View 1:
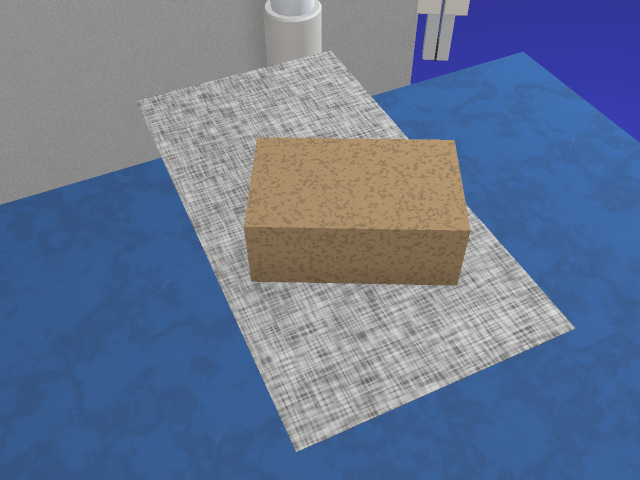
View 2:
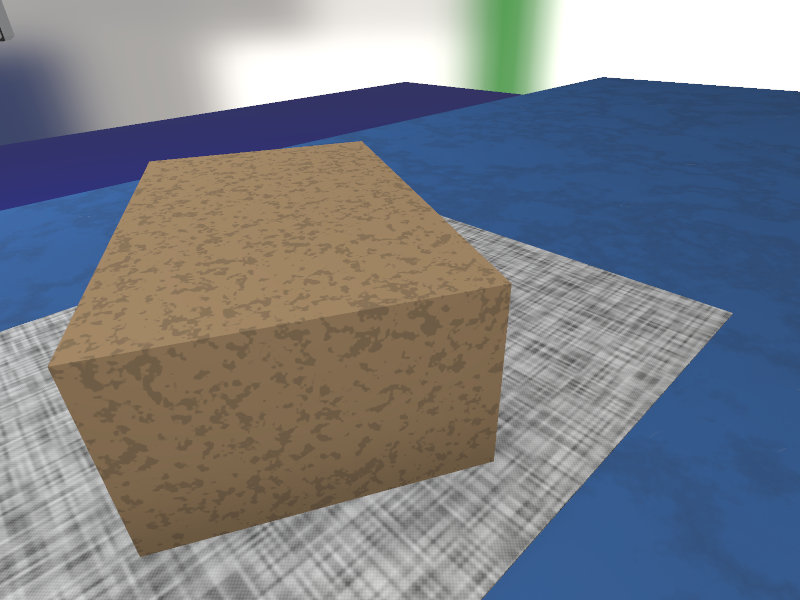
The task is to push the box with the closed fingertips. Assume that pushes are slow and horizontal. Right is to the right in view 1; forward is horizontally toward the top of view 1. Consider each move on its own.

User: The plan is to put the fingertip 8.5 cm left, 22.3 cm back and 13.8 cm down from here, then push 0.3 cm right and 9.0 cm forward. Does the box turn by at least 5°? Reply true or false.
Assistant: false

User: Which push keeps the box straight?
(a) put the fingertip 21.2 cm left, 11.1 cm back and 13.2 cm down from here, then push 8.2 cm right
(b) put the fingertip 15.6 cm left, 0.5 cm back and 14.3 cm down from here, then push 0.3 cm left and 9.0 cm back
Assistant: (a)

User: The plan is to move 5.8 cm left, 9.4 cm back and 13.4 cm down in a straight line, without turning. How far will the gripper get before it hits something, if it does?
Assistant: About 8.7 cm

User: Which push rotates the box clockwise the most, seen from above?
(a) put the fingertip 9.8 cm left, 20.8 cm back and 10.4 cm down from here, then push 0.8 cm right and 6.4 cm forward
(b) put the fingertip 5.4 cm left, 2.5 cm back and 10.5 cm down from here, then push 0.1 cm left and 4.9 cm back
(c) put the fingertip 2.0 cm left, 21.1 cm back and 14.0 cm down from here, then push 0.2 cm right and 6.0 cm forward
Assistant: (b)

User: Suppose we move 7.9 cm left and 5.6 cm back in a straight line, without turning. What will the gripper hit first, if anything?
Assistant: Nothing

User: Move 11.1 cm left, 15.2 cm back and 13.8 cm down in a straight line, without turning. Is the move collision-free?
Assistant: No.
